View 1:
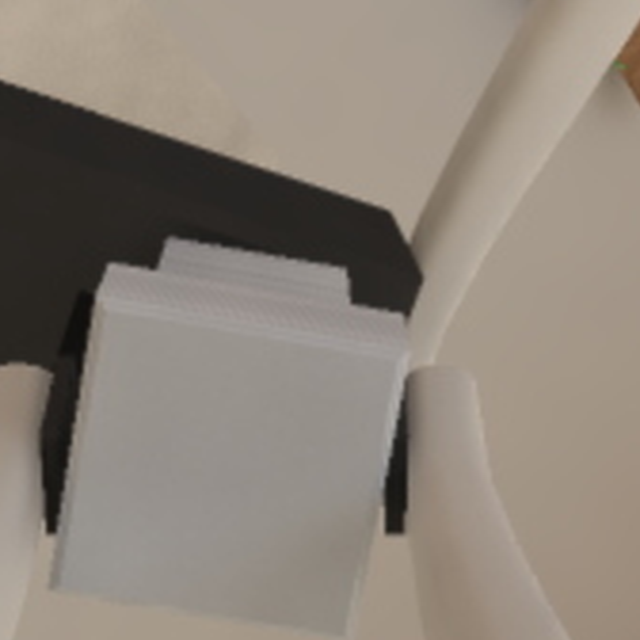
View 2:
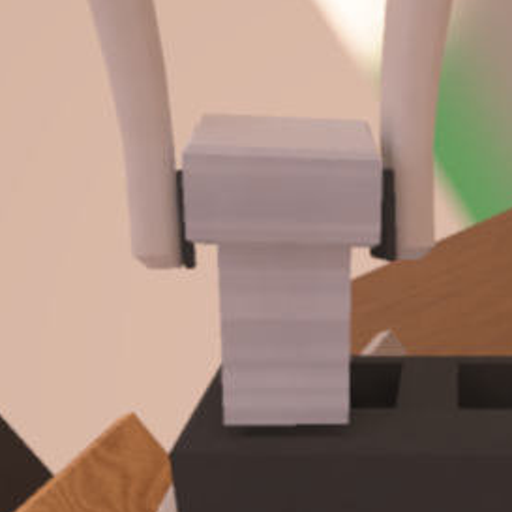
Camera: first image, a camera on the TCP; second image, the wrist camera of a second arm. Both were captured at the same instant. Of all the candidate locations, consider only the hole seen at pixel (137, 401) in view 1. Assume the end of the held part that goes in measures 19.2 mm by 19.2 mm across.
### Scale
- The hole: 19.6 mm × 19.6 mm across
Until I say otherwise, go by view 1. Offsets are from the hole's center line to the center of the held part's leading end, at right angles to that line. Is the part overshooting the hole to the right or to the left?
right
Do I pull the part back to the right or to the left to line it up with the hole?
left
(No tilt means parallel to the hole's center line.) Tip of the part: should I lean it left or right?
Left.
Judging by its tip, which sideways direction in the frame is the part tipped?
Right
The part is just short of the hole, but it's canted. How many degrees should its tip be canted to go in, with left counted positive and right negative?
+4°
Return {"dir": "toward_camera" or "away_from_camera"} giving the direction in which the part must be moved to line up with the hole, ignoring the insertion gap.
{"dir": "away_from_camera"}
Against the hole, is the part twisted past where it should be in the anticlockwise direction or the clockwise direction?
anticlockwise
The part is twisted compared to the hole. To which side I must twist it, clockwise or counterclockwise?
Clockwise
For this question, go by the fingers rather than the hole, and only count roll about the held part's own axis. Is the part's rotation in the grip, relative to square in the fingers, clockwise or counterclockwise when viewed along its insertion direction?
Clockwise
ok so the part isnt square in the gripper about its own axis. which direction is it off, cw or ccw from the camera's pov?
cw
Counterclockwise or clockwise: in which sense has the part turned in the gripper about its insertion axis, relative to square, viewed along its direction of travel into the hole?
Clockwise
